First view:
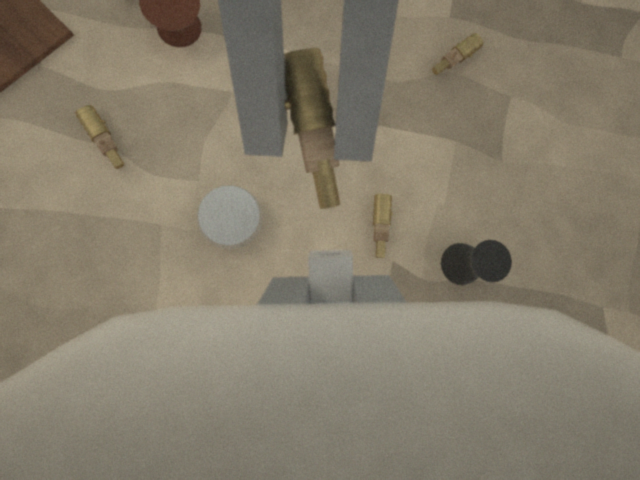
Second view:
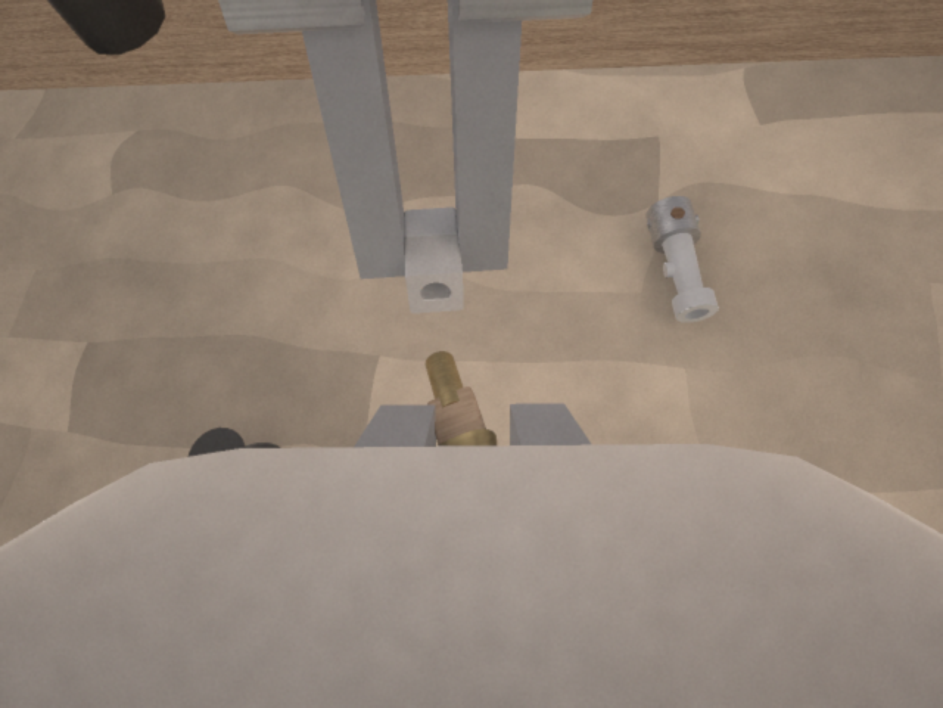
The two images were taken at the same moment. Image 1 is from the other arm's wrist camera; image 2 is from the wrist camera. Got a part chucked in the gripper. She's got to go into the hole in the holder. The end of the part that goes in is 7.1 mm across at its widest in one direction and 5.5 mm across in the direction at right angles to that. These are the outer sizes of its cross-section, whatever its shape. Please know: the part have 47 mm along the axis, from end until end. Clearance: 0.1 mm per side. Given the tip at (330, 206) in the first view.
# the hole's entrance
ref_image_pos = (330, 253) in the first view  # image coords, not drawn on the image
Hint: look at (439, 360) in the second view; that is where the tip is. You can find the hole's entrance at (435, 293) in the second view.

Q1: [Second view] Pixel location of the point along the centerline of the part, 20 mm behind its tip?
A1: (459, 428)
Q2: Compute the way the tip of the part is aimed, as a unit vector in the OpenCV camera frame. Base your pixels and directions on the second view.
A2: [-0.26, -0.72, 0.64]
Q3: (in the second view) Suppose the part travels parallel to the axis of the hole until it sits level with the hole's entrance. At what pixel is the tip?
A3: (436, 314)
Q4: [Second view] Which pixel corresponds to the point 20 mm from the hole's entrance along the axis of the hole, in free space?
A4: (440, 361)
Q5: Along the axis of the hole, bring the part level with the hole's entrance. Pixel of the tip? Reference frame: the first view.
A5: (331, 249)
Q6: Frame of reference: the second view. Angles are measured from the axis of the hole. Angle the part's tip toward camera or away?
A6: toward
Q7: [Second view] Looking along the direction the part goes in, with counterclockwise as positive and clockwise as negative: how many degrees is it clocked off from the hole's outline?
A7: 14°
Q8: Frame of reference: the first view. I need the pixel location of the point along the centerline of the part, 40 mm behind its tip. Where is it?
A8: (304, 79)
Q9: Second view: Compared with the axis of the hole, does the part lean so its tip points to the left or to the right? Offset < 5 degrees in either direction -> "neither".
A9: left
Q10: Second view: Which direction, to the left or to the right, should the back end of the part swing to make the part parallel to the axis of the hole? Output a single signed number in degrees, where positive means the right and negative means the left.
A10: -10
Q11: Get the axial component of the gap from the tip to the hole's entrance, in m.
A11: 0.0143 m
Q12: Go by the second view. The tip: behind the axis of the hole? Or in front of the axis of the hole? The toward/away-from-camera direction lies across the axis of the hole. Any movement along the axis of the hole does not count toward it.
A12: behind
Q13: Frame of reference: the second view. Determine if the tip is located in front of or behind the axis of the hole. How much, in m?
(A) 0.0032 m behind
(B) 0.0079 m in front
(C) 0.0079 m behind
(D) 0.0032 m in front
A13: C
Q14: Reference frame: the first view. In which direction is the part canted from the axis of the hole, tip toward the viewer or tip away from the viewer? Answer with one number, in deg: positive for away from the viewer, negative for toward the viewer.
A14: 5
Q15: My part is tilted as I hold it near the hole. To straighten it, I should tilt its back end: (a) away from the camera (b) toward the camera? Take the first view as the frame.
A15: a
